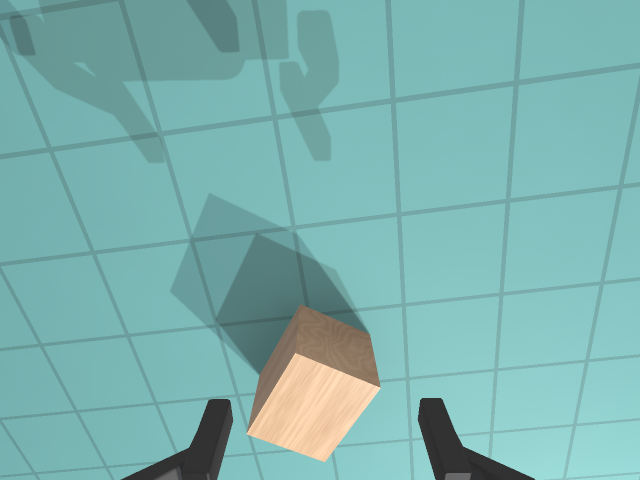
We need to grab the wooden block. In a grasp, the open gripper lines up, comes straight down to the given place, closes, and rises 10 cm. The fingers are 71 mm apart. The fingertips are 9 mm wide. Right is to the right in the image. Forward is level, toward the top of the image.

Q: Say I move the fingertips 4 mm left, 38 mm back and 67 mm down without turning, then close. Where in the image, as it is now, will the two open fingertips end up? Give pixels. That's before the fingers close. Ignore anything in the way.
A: [257, 364] and [375, 363]

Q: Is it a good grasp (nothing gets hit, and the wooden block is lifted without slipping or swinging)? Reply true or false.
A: true

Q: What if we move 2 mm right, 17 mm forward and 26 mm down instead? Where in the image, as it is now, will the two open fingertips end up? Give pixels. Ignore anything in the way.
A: [246, 332] and [410, 331]

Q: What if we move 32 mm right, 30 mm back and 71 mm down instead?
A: [318, 350] and [436, 349]

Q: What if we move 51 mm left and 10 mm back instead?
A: [104, 428] and [284, 427]

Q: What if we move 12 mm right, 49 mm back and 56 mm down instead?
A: [284, 393] and [406, 392]
